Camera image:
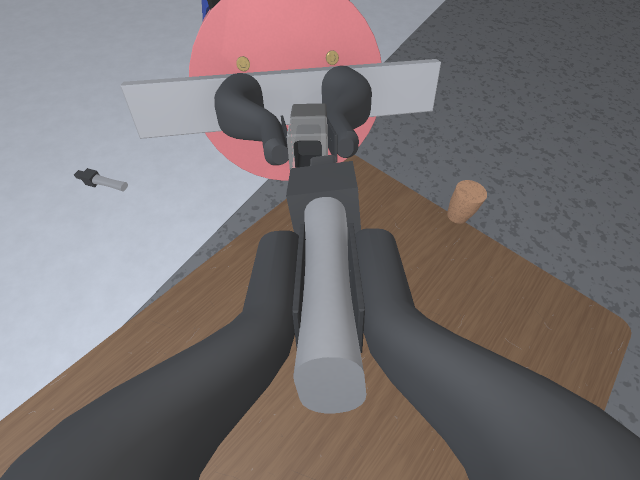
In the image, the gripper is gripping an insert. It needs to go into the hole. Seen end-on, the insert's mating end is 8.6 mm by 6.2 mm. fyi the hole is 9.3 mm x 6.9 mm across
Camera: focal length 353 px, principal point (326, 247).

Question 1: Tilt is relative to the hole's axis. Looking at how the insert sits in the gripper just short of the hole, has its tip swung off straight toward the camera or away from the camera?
Its tip has swung 4° away from the camera.
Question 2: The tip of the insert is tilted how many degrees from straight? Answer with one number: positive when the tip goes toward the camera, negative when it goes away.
-4°
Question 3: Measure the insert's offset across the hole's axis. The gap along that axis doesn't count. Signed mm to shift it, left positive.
4.3 mm
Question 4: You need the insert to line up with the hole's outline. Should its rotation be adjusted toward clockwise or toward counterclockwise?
It should be adjusted toward clockwise.
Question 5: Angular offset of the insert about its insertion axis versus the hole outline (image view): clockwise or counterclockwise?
counterclockwise
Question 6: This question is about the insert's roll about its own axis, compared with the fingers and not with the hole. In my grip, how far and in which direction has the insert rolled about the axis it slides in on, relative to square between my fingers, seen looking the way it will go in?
6° counterclockwise
